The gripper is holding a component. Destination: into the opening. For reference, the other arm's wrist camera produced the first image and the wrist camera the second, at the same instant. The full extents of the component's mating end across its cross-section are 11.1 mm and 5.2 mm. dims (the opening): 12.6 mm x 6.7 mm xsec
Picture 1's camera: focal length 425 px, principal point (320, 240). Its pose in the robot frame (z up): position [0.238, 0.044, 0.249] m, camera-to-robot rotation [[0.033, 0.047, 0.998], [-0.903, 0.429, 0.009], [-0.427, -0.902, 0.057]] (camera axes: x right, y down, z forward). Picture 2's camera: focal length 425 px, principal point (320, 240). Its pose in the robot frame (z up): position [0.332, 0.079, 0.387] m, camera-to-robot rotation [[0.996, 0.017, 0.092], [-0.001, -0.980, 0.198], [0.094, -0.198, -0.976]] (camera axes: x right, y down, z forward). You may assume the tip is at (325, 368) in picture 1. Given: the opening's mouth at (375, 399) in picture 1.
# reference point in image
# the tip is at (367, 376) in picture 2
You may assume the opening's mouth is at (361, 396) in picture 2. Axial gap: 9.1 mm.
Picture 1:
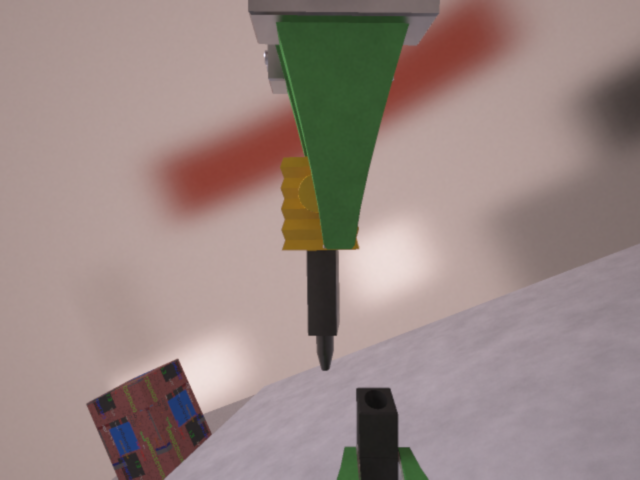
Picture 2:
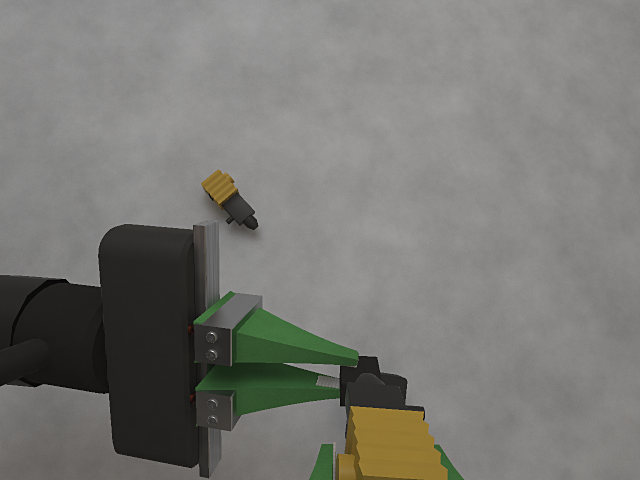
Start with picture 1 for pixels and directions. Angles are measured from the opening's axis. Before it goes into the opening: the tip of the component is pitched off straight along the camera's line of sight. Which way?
Toward the lens
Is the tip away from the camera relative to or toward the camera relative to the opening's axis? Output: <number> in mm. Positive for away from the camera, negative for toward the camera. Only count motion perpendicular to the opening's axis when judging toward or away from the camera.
0.6
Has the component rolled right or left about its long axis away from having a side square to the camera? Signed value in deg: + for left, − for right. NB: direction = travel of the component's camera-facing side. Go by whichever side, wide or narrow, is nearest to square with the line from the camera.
4.8
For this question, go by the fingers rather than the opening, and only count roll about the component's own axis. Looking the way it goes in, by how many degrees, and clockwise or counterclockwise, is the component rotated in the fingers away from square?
It's rotated 7.0° clockwise away from square.
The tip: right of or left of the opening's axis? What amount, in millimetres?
left, 14.7 mm
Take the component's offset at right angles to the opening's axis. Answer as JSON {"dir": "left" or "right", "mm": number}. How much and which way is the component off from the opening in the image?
{"dir": "left", "mm": 14.7}
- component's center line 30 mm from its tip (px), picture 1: (323, 266)
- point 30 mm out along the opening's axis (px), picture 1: (375, 298)
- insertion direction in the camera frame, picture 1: [0.02, 1.00, 0.08]
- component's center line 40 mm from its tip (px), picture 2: (385, 451)
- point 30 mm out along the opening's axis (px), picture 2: (366, 448)
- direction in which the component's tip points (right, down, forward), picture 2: [-0.02, -0.22, 0.97]
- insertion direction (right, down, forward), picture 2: [0.04, -0.22, 0.97]
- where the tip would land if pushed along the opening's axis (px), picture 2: (366, 363)
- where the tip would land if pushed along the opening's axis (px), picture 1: (326, 397)
